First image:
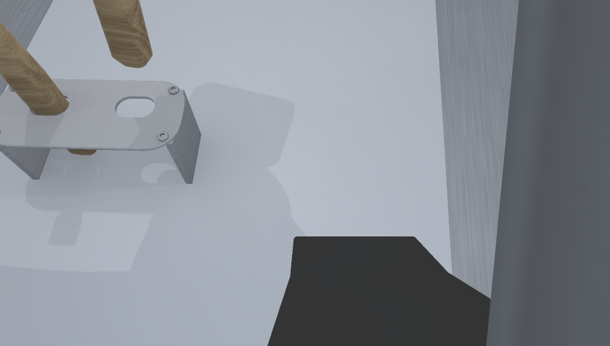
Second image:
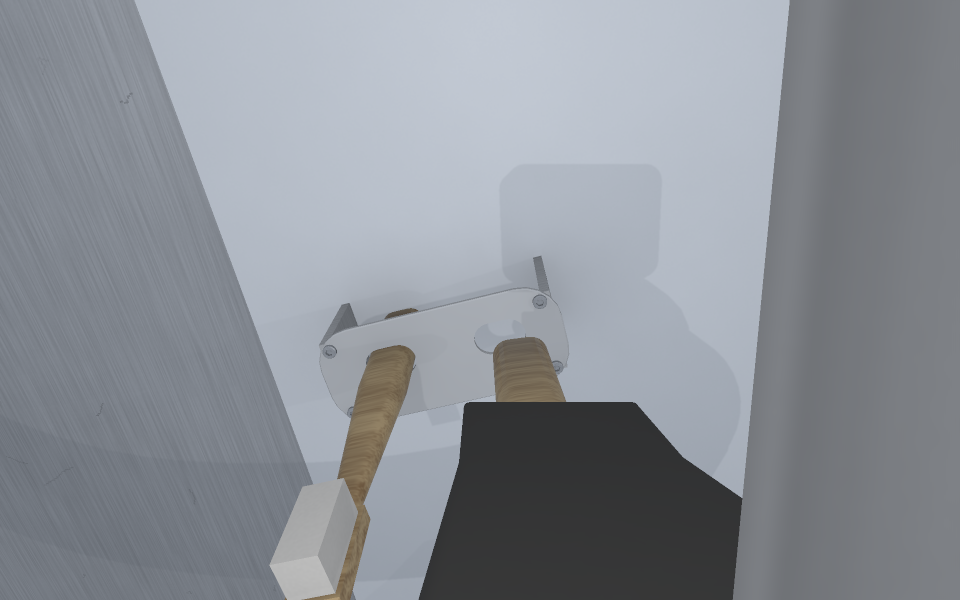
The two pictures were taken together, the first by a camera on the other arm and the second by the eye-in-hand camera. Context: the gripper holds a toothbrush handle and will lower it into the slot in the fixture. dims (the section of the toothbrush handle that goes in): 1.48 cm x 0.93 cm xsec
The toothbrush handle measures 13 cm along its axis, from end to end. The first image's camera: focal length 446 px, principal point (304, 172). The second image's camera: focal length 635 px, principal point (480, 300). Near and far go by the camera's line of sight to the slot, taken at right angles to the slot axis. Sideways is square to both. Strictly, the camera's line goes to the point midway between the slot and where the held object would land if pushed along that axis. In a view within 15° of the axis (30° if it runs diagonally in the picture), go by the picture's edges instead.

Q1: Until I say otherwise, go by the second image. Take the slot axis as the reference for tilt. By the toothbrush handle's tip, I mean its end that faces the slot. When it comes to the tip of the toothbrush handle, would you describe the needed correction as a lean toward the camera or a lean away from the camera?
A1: Toward
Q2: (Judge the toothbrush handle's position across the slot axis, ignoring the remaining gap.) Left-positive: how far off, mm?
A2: -5.4 mm
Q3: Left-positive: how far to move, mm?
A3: 5.4 mm
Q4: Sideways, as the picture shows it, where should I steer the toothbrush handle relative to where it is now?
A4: Further left
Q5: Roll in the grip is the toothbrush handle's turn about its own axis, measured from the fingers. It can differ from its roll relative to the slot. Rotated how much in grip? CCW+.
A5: +8°
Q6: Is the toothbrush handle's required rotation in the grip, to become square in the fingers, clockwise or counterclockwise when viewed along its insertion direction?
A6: Clockwise
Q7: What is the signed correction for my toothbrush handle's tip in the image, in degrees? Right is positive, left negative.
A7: 2°
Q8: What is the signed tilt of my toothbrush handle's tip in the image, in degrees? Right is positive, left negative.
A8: -2°
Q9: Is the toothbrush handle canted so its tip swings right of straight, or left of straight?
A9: Left
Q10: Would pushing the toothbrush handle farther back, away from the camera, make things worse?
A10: No
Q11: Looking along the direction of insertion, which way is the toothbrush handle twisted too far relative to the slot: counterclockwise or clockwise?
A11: clockwise
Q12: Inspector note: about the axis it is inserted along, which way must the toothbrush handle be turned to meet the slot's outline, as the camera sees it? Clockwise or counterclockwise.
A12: counterclockwise
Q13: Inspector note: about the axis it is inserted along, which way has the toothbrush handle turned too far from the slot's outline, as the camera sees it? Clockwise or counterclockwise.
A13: clockwise
